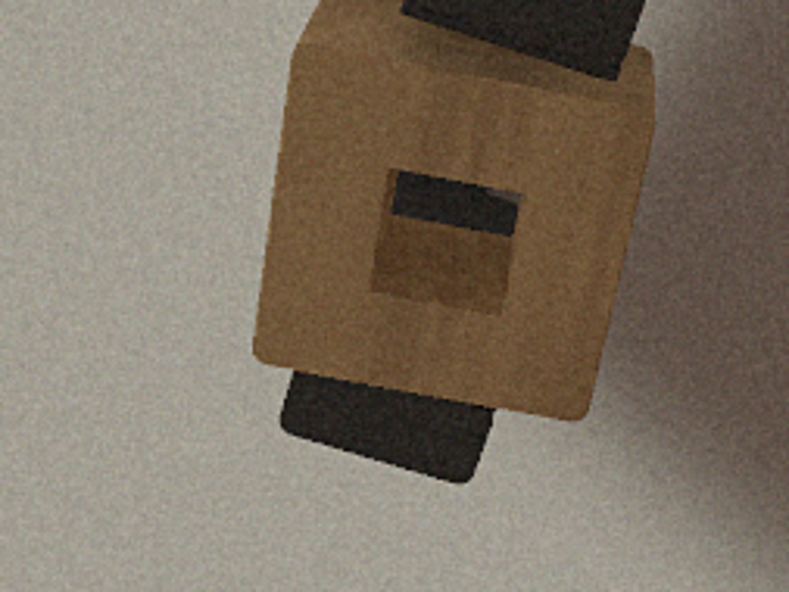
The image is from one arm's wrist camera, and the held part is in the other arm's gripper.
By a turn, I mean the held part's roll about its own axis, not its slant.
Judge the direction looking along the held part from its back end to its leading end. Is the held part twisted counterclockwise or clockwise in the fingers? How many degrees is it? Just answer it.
Clockwise, 7 degrees
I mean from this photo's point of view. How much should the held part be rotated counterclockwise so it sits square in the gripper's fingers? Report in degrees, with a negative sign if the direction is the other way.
-7
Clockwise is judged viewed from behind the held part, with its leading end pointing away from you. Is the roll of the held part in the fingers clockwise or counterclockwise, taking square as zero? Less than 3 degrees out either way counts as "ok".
Clockwise
